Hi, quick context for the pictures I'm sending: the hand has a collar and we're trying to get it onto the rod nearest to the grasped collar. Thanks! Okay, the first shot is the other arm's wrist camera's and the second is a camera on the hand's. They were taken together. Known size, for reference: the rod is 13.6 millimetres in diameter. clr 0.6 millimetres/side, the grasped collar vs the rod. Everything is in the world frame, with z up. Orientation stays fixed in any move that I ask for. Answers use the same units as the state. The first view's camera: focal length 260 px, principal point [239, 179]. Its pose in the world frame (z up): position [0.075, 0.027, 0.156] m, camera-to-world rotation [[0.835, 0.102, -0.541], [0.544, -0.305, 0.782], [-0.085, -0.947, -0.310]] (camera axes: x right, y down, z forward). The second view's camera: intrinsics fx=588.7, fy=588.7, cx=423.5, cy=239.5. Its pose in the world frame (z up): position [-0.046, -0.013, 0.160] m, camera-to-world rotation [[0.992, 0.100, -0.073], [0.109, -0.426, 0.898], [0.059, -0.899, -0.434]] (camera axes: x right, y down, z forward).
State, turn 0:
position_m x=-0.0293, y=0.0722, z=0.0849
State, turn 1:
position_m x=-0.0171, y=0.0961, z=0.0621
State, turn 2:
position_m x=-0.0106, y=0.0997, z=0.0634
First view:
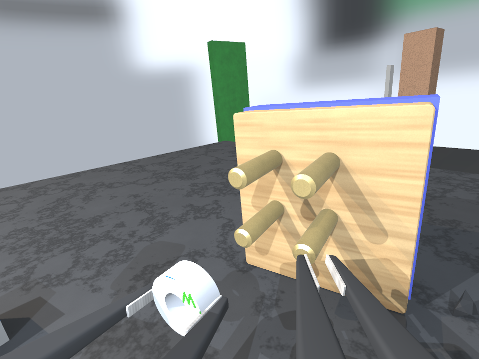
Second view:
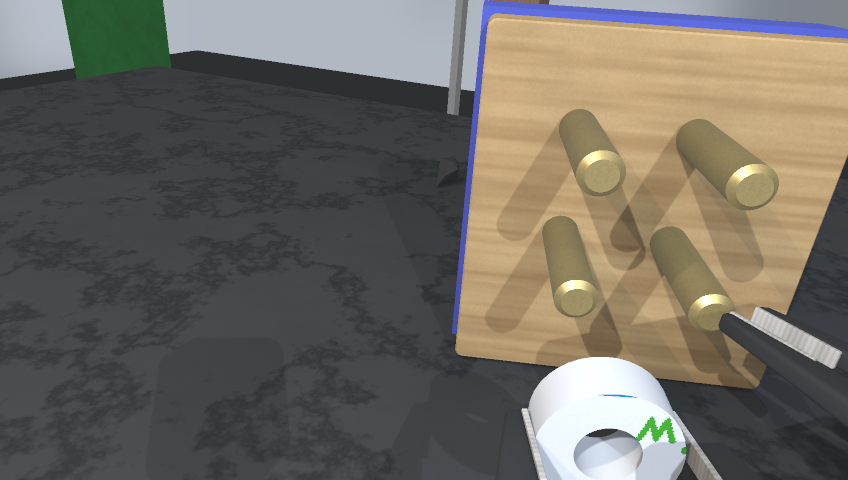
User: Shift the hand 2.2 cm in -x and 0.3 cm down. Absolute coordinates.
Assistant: x=-0.0326, y=0.0997, z=0.0604
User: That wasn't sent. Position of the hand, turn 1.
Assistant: x=-0.0171, y=0.0961, z=0.0621
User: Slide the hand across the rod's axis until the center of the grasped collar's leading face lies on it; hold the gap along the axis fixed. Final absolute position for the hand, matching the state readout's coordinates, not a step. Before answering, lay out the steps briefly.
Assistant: Now at x=-0.0106, y=0.0997, z=0.0634
Move by x=-0.0002, y=0.0000, z=0.0045
x: -0.0106 - 0.0002 = -0.0108
y: 0.0997 + 0.0000 = 0.0997
z: 0.0634 + 0.0045 = 0.0679
So: x=-0.0108, y=0.0997, z=0.0679
